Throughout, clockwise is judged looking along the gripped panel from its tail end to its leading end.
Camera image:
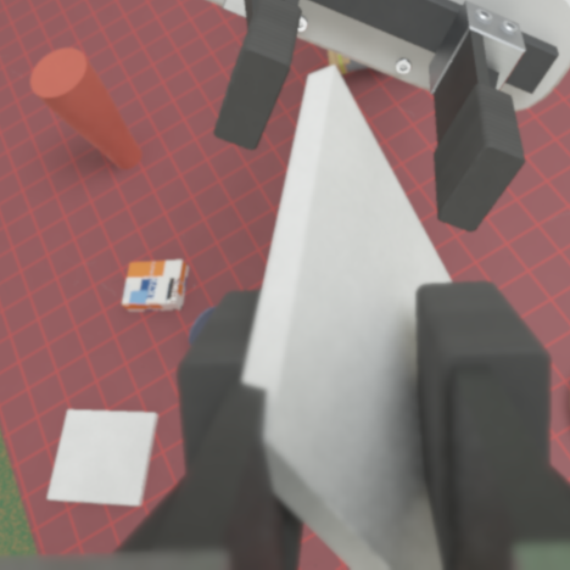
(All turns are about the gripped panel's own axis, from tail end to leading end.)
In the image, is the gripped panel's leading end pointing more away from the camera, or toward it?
away
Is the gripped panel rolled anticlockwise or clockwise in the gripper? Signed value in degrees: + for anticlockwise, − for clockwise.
+23
